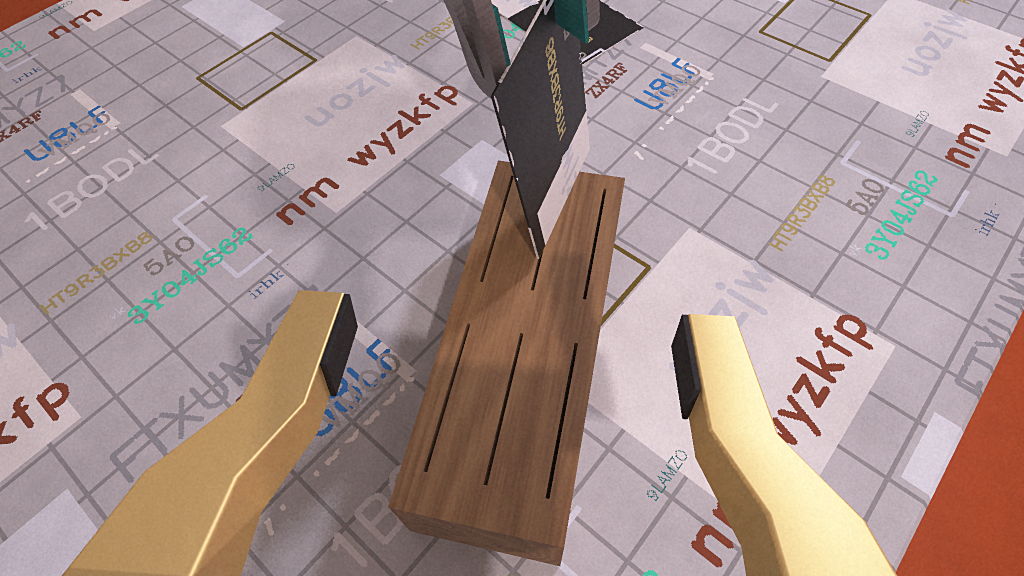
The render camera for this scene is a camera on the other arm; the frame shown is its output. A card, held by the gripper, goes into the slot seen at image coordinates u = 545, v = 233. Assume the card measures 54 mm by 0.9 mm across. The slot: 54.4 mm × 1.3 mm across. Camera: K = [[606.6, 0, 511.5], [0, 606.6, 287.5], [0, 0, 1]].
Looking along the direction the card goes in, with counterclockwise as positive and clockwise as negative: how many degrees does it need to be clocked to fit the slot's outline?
12°
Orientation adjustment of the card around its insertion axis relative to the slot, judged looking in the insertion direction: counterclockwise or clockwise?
counterclockwise
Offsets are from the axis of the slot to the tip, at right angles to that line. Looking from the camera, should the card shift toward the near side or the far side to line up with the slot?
Near side
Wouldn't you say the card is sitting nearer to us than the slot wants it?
No
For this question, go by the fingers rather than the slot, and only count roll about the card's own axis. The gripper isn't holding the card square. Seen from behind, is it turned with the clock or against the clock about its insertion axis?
It's turned against the clock.
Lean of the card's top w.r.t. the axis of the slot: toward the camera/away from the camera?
Toward
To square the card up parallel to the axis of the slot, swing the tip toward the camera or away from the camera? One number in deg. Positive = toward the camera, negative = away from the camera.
6
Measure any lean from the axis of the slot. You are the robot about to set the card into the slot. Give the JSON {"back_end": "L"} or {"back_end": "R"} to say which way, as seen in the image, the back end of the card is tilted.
{"back_end": "L"}
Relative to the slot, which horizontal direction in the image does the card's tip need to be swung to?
Left
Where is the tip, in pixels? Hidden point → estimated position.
(564, 201)
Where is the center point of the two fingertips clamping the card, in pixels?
(536, 58)
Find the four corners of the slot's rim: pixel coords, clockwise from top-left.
(556, 183), (559, 184), (534, 288), (531, 287)
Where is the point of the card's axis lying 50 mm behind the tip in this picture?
(549, 113)
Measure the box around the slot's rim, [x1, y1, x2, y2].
[531, 183, 559, 288]
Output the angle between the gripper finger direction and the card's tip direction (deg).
0°
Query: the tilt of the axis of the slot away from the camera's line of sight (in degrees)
37°
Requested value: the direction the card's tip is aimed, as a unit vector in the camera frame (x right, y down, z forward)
[0.17, 0.44, 0.88]
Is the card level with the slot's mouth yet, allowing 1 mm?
No
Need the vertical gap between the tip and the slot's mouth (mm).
8 mm
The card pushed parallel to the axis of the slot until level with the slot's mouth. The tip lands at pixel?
(563, 214)
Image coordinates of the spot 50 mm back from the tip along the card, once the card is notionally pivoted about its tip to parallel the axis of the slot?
(570, 100)
